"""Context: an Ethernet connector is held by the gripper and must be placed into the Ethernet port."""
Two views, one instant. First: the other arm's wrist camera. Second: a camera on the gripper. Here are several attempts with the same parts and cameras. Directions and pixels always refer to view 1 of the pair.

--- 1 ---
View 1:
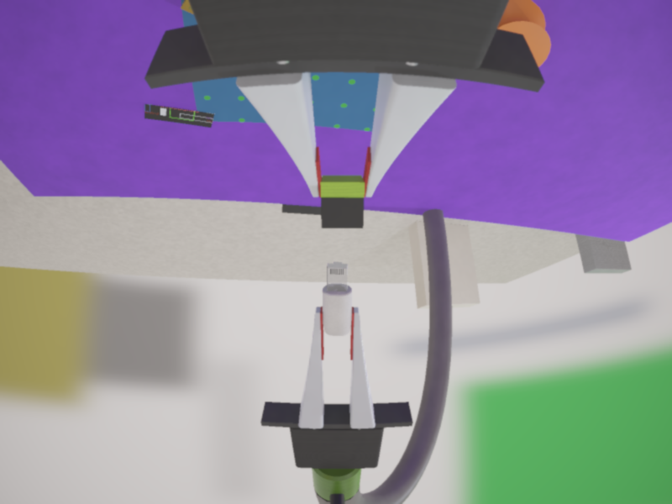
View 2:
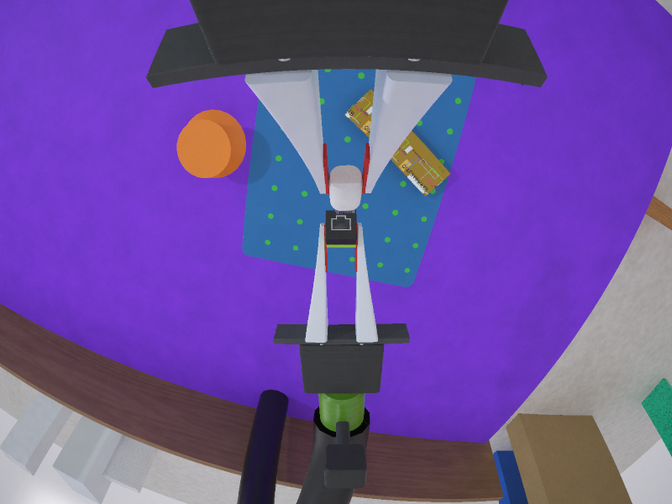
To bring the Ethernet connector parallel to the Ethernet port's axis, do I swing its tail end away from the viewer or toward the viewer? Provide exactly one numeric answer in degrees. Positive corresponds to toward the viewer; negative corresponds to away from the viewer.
0

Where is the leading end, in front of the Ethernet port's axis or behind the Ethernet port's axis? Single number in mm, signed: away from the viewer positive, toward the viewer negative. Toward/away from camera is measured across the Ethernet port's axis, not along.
2

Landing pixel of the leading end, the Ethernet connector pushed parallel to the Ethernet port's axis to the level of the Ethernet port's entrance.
[337, 221]

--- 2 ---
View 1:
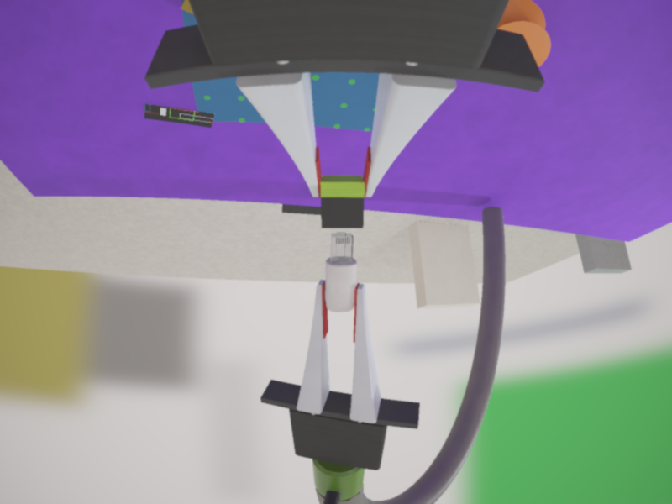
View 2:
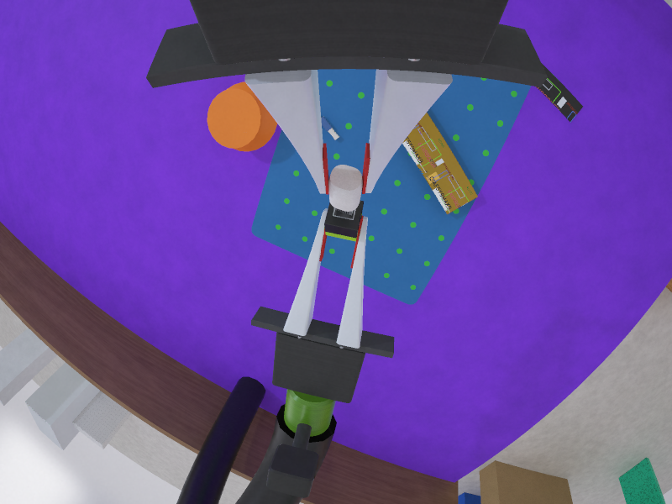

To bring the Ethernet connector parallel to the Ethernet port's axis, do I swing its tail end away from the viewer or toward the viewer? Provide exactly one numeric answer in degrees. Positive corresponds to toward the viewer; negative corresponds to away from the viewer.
-2

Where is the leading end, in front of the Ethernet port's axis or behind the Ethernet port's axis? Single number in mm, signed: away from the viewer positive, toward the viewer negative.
0

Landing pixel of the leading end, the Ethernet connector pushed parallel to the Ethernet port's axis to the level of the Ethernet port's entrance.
[342, 222]

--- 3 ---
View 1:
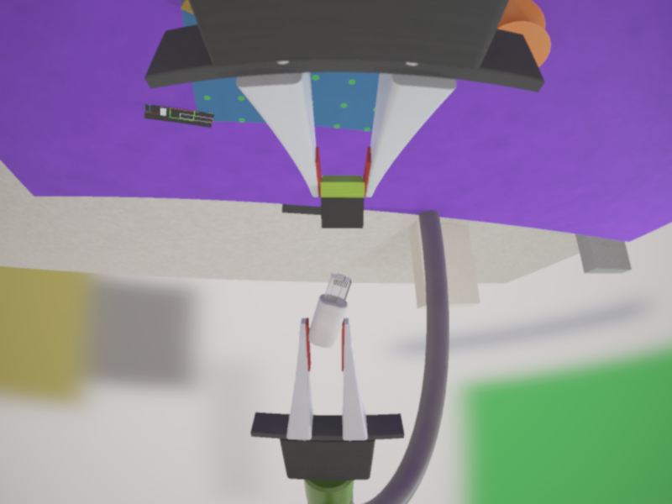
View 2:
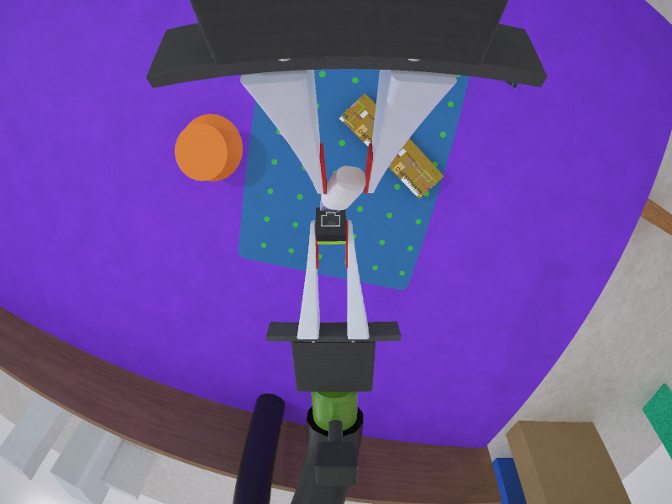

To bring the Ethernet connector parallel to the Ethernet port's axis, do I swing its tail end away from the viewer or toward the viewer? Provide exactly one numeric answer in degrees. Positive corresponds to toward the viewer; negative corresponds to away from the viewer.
-4

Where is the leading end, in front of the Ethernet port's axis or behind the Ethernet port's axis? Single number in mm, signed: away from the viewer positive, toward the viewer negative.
-2

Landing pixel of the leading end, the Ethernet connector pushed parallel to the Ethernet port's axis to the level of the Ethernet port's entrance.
[341, 223]

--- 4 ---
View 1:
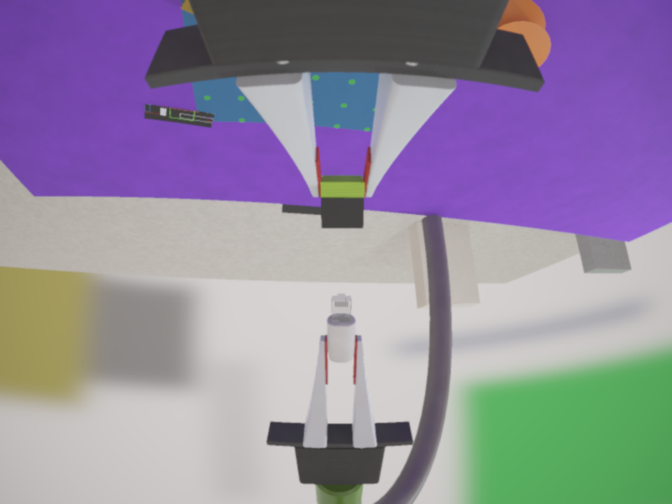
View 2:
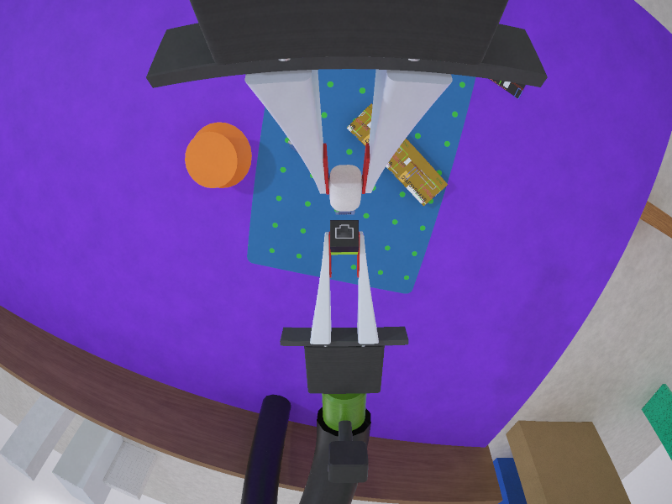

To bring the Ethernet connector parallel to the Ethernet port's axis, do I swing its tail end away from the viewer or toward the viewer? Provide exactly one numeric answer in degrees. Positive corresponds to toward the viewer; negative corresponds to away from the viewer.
0

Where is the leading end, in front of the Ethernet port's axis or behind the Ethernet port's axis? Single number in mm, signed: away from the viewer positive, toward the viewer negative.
0

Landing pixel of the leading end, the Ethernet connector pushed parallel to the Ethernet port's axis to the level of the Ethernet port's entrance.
[342, 222]

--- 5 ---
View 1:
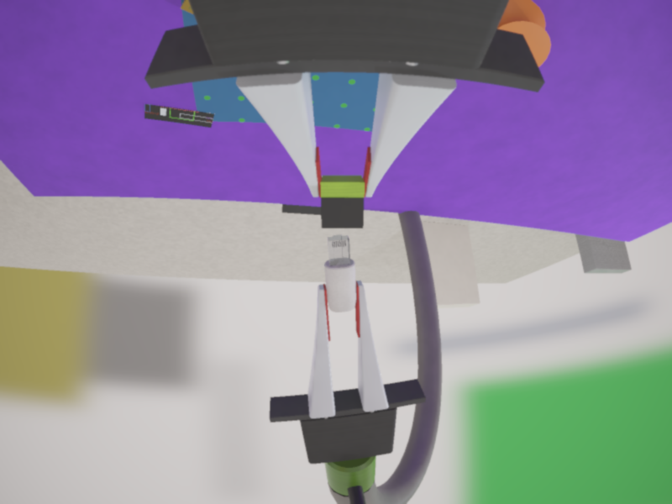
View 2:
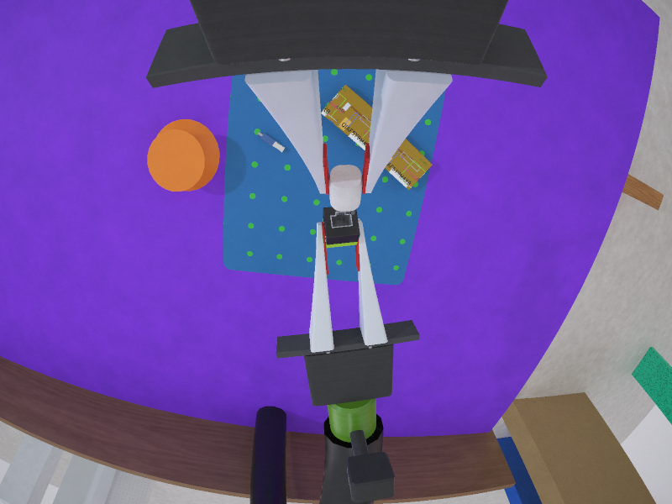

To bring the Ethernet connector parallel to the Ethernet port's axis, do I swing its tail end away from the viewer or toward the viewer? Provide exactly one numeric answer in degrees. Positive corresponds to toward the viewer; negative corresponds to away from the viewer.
1

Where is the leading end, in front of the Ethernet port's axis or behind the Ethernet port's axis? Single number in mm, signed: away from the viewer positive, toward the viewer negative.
3

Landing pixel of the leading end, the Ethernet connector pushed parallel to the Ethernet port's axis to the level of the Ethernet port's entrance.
[338, 220]

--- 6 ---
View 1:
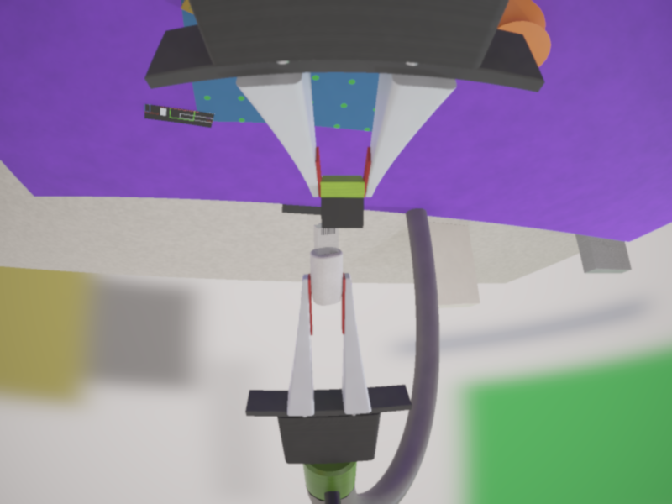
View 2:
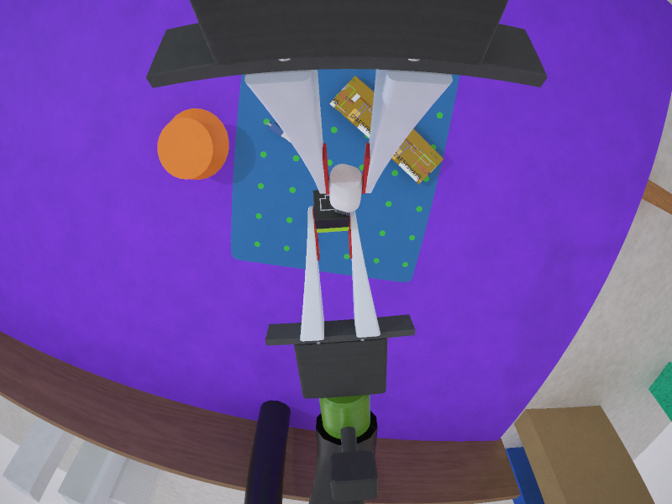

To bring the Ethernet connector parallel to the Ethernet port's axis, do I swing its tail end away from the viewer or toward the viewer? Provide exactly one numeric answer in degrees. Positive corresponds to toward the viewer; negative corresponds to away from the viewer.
0

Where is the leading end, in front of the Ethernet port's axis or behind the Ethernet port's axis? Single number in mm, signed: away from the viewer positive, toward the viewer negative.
-4

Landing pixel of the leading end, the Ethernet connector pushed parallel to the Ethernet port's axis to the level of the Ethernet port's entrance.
[326, 225]
